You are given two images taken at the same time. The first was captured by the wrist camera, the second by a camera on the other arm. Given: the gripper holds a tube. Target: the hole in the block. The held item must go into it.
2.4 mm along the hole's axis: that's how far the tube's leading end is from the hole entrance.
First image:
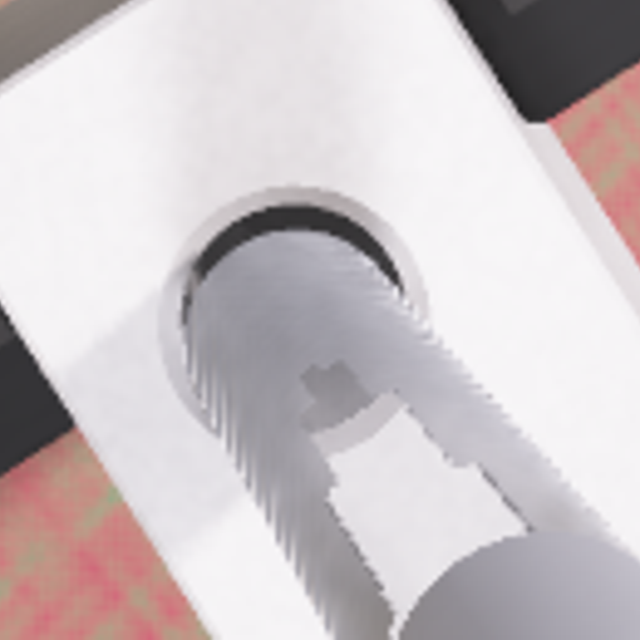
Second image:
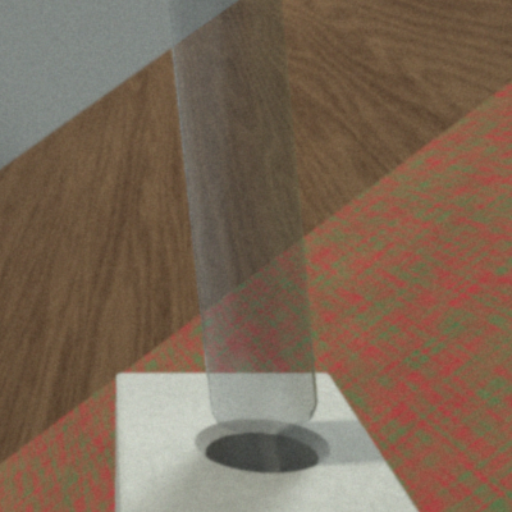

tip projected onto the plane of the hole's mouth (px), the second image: (263, 444)
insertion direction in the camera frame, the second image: [-0.01, 0.98, 0.21]

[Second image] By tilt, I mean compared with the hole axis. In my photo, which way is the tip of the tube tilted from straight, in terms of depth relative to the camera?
Toward the camera

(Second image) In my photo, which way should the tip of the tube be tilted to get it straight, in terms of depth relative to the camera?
Away from the camera
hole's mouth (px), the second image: (262, 444)

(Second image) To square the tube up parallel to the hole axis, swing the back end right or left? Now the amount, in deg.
8° right
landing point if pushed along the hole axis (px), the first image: (290, 323)
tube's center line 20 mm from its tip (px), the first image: (371, 450)
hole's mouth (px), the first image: (294, 323)

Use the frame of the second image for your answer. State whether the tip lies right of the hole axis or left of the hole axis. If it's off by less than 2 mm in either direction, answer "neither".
neither
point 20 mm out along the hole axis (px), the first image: (293, 435)
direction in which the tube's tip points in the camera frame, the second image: [0.11, 0.98, 0.13]
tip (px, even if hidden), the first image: (290, 335)
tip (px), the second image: (264, 416)
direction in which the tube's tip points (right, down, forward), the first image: [-0.16, 0.04, 0.99]
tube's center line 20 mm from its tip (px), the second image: (241, 174)

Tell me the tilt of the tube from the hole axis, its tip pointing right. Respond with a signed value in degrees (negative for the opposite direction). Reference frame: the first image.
-8

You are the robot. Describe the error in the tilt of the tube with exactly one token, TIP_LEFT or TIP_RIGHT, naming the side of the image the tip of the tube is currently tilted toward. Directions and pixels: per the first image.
TIP_LEFT

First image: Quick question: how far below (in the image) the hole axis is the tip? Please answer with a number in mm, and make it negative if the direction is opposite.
0.0
